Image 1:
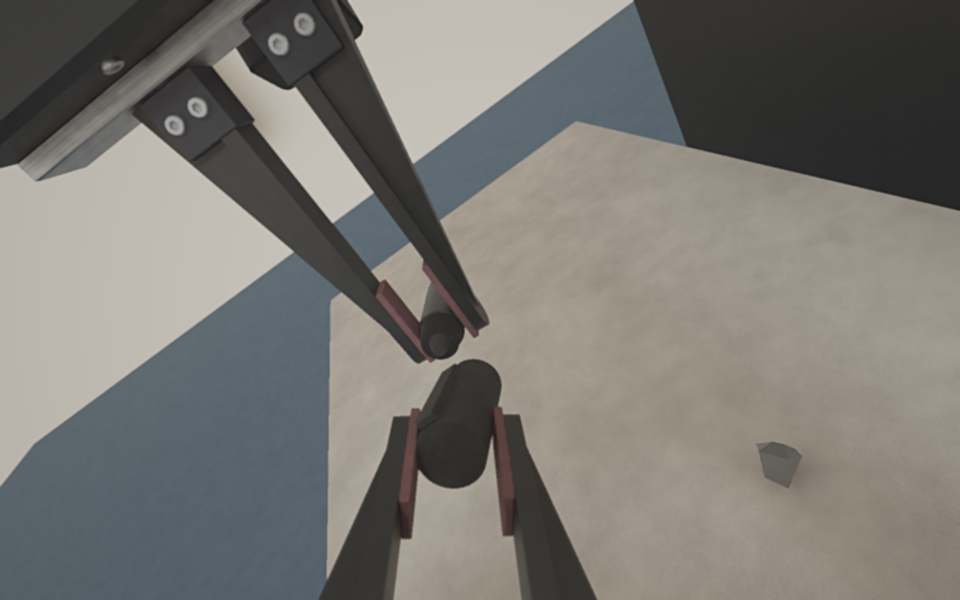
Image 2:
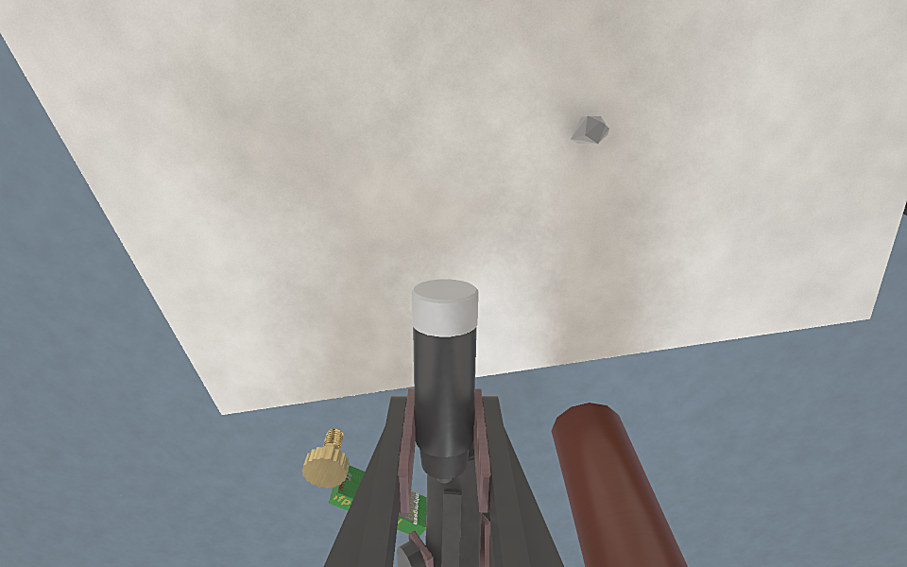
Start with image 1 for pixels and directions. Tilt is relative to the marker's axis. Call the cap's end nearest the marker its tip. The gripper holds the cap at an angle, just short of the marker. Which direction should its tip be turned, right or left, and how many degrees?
Left, 8 degrees

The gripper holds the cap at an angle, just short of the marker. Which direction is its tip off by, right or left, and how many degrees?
Right, 8 degrees

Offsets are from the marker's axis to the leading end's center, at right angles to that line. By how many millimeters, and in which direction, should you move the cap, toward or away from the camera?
10 mm toward the camera

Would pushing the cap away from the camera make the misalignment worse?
Yes

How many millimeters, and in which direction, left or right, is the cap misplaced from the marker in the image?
12 mm, right

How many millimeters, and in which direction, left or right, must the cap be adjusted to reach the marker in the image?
12 mm, left

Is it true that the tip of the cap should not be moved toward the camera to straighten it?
No

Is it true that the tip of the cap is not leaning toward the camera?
Yes
